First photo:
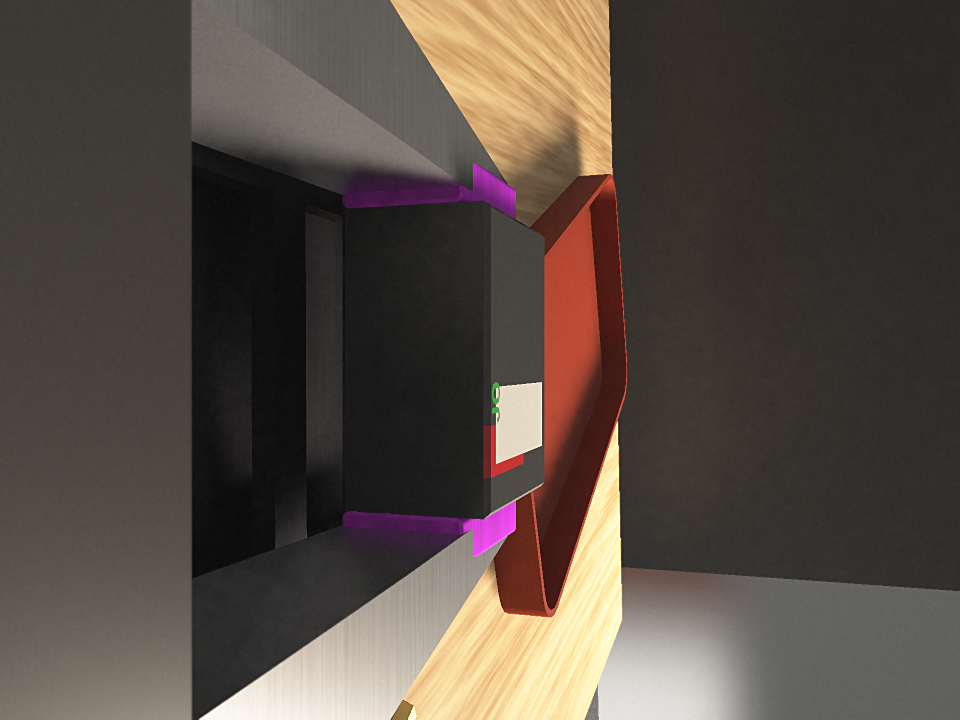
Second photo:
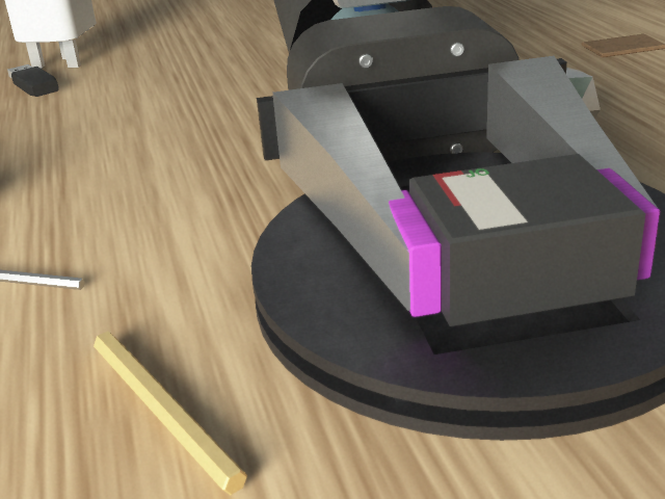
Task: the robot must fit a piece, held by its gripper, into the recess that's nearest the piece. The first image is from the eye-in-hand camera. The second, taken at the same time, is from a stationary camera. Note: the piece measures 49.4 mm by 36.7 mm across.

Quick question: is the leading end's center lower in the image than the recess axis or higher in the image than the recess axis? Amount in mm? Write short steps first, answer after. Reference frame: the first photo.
Leading end at (386, 360), recess at (363, 371)
Gap along the axis ≈ 4.8 mm
Pushed straight in, it lands at (363, 360)
Its miss has a component of 11.6 px toward the top of the picture
Scale that way ≈ 5.37 px/mm
Offset = 11.6 / 5.37 = 2.2 mm
Final answer: 2.2 mm higher
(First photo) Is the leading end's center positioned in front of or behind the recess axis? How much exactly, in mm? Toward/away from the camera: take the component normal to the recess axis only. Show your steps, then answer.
The first photo: leading end at (386, 360), recess at (363, 371)
The second photo: leading end at (516, 276), recess at (508, 293)
Let g be the gap along the axis, d the offset away from the first photo's camera, and s the offset downward in the first photo
s ≈ -2.2 mm
In the first photo it looks 4.2 mm out along the axis: 0.9 g + 0.44 d = 4.2
In the second photo it looks 4.5 mm out along the axis: 0.84 g - 0.51 d - 0.2 s = 4.5
Solving: g = 4.7 mm, d = -0.2 mm
Final answer: 0.2 mm in front
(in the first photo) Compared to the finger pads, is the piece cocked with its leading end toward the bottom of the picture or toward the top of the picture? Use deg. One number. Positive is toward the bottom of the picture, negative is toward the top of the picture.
0
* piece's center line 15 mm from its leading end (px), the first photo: (463, 360)
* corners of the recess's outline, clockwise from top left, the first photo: (305, 203), (407, 239), (408, 501), (306, 543)
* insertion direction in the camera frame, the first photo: [-0.95, 0.00, 0.31]
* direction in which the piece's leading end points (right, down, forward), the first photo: [-0.95, 0.00, 0.31]
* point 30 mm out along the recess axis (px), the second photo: (513, 195)
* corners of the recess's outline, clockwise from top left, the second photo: (392, 269), (570, 241), (640, 320), (433, 354)
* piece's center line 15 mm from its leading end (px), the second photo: (518, 228)
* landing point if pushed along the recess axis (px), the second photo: (515, 291)
